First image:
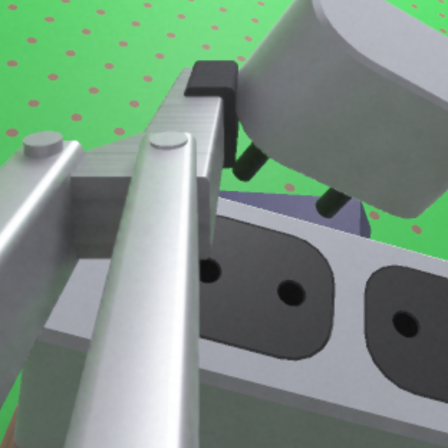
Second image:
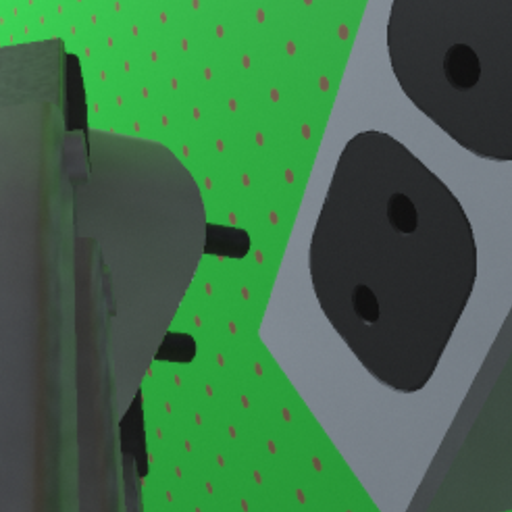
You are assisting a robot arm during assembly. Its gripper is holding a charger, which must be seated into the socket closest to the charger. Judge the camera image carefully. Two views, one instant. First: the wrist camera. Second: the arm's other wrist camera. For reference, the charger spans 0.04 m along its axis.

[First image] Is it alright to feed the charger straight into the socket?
No. Tilt the charger's tail end 16° to the left and 8° toward the viewer, pivoting on its tip. Turn it 7° clockwise, as seen from its tail end. Move the charger 1 mm to the right. Then push it straight in.
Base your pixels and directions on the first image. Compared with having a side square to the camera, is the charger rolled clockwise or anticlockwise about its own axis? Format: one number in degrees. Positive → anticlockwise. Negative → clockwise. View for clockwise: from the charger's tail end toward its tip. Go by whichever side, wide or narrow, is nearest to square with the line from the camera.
32
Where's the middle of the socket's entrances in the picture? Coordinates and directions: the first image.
(249, 281)
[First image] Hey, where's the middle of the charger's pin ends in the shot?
(282, 192)
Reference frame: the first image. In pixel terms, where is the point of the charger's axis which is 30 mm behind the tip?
(380, 87)
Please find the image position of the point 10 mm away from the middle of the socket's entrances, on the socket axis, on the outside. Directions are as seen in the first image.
(261, 253)
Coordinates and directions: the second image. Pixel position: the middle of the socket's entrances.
(383, 261)
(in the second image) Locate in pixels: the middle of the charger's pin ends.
(215, 297)
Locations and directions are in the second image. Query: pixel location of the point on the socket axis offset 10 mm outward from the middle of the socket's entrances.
(327, 271)
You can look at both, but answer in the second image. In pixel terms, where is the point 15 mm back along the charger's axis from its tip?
(128, 285)
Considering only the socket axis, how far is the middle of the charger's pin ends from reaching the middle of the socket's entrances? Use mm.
29 mm
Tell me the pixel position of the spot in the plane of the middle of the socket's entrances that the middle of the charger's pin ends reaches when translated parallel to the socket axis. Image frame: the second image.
(382, 266)
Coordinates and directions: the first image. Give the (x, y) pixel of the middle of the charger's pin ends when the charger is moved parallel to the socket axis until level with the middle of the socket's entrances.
(245, 281)
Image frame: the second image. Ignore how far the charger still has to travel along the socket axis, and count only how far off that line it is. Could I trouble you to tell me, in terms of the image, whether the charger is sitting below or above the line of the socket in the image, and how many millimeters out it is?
Below, 1 mm
